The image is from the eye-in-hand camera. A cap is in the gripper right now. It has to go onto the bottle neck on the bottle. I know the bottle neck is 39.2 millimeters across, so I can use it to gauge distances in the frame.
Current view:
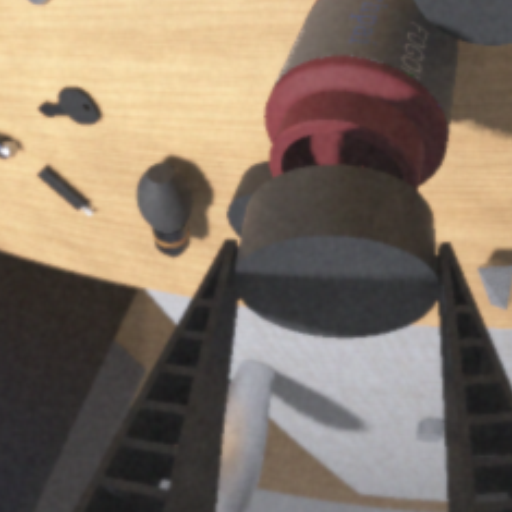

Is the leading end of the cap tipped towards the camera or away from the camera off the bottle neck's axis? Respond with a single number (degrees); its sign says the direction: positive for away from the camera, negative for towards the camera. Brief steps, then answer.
If it were straight, the cap would be seen about 55° from end-on
It's seen about 53° from end-on
Its rear end leans 55 - 53 = 2° towards the camera, so its leading end points away from the camera
So: +2
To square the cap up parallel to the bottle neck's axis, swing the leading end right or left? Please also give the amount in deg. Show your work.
Leading end at (339, 226)
10 mm back along its center line: (337, 260)
If it were straight, that would be at (330, 260)
The difference has a component of 7.4 px right
At about 4.46 px/mm, that's 7.4 / 4.46 = 1.7 mm
Its rear end leans asin(1.7 / 10) = 10° that way, so its leading end points left
So: right, 10°
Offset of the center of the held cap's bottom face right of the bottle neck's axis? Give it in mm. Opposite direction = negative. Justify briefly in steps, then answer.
Leading end at (339, 226), bottle neck at (341, 178)
Gap along the axis ≈ 15.2 mm
Pushed straight on, it lands at (352, 179)
Its miss has a component of 10.9 px right
Scale that way ≈ 3.96 px/mm
Offset = 10.9 / 3.96 = 2.8 mm
So: +2.8
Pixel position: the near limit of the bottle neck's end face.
(355, 128)
